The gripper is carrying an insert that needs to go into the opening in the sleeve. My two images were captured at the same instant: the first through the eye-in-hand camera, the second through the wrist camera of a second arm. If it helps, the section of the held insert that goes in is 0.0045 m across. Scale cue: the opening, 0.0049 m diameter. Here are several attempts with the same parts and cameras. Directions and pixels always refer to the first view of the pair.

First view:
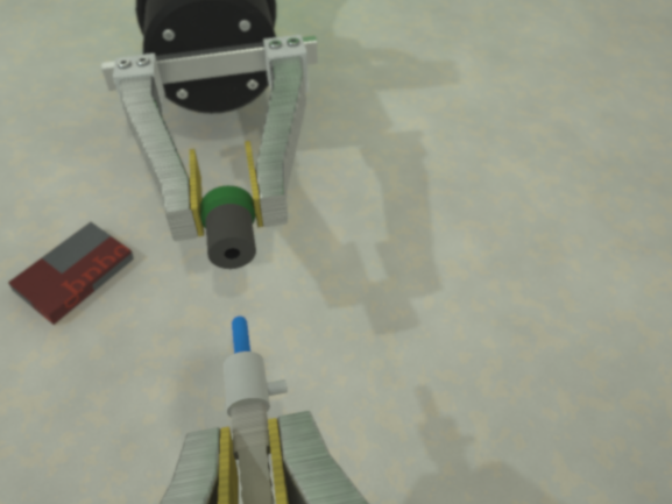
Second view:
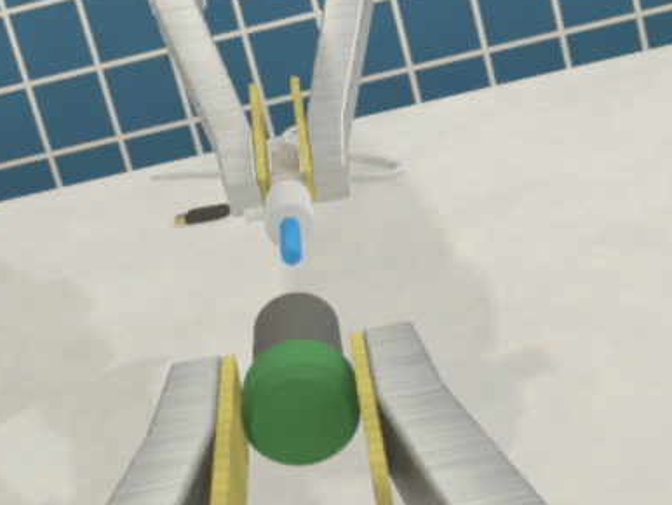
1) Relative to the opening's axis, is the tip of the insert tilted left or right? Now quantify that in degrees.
0°
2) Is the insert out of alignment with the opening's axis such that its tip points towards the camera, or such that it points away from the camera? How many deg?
0°
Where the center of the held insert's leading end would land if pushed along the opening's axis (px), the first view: x=232, y=253

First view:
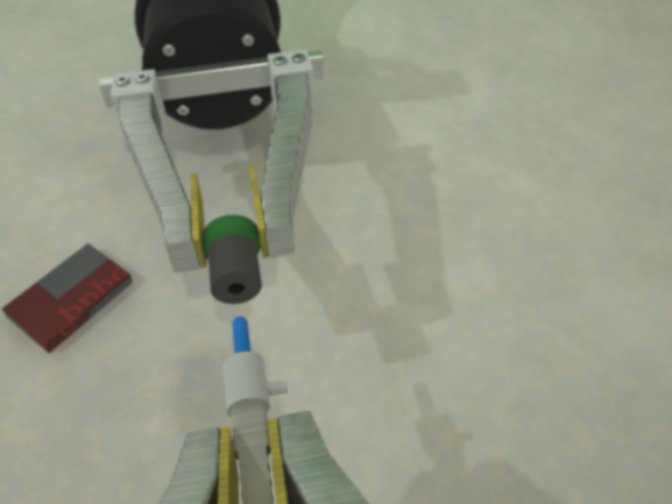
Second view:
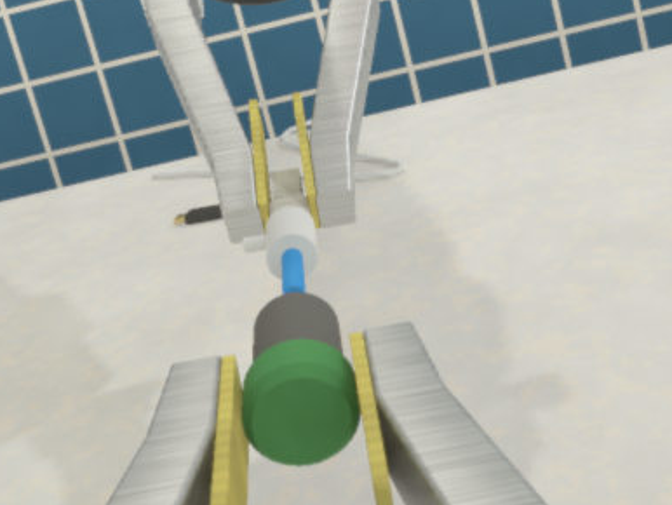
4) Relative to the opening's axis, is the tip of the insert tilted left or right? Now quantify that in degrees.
0°
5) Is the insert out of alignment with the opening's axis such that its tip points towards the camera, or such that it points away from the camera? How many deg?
0°
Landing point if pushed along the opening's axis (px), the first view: x=236, y=288

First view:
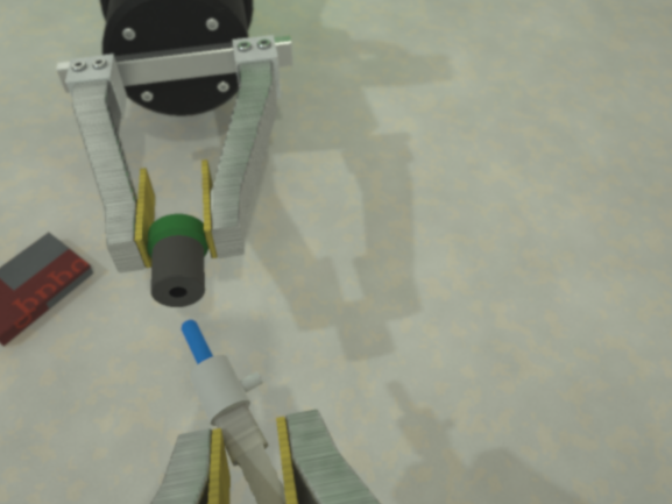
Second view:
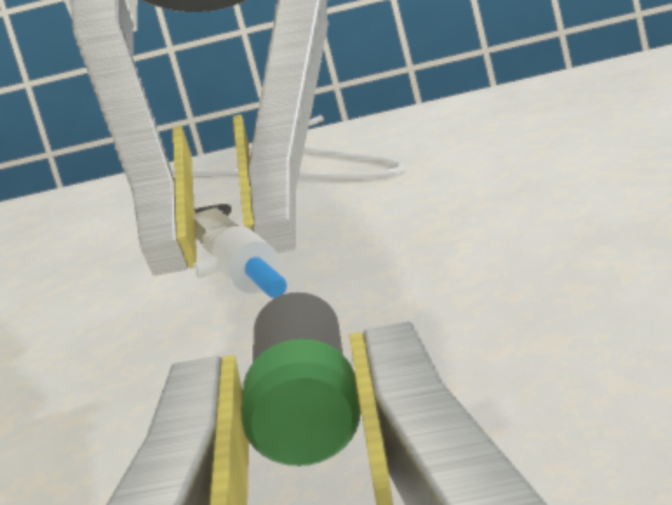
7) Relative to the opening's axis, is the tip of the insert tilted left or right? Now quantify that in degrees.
22° left
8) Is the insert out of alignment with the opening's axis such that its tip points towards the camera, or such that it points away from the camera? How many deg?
4° towards
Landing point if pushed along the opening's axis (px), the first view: x=187, y=287

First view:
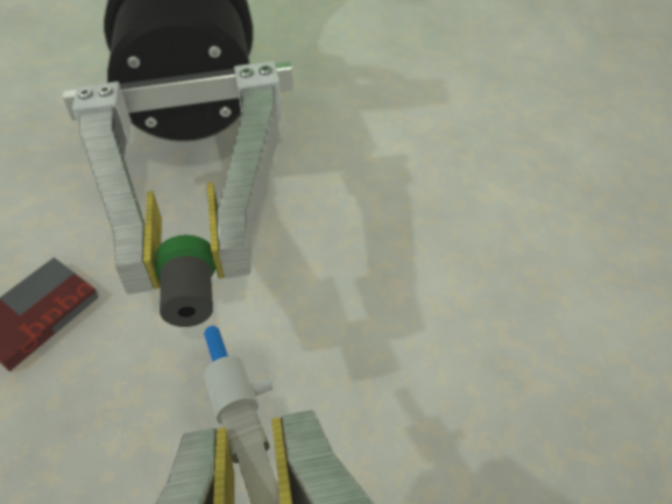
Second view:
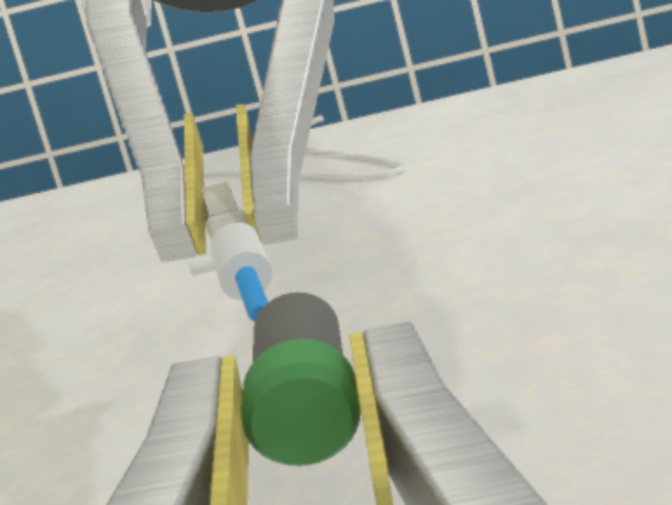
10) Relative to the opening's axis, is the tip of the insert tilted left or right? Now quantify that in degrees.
11° left
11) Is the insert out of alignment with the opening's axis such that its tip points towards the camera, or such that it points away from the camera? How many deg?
4° away
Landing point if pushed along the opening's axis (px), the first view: x=209, y=308

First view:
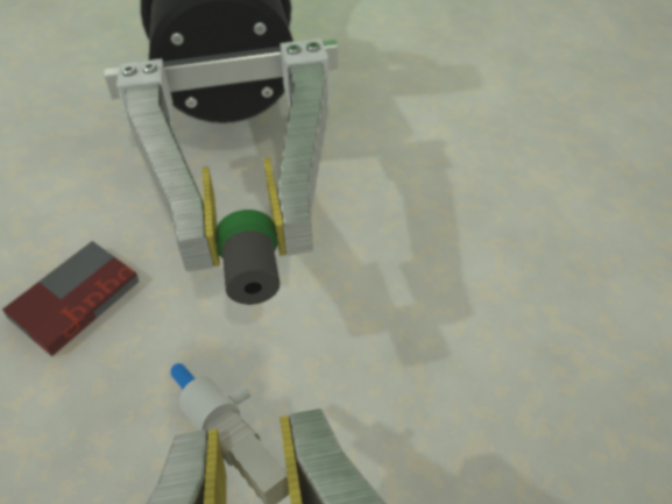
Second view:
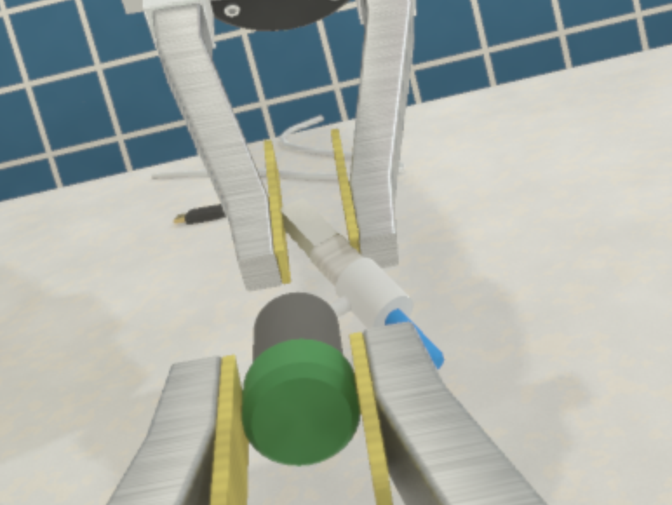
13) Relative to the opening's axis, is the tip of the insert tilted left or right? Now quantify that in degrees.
25° left
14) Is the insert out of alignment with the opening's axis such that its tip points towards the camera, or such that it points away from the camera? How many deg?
22° away
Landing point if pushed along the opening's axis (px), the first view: x=176, y=342

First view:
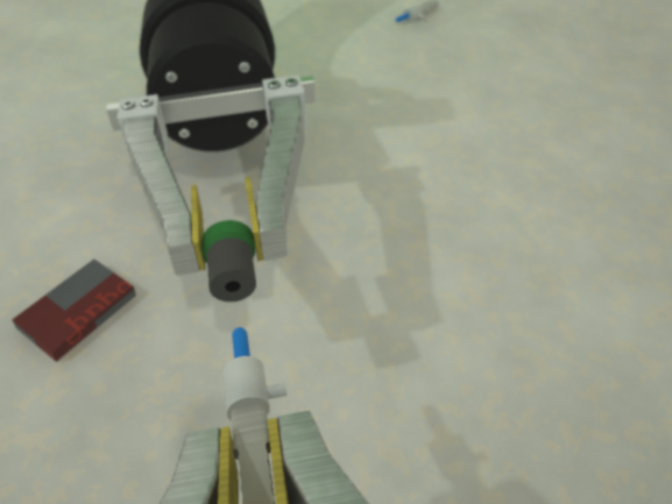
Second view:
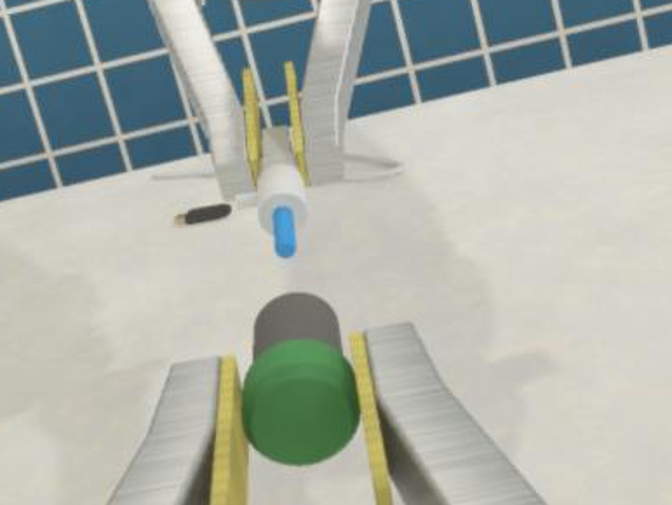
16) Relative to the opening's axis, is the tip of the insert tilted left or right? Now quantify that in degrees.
0°
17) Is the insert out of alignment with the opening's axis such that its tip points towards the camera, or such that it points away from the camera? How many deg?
4° away
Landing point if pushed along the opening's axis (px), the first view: x=233, y=278
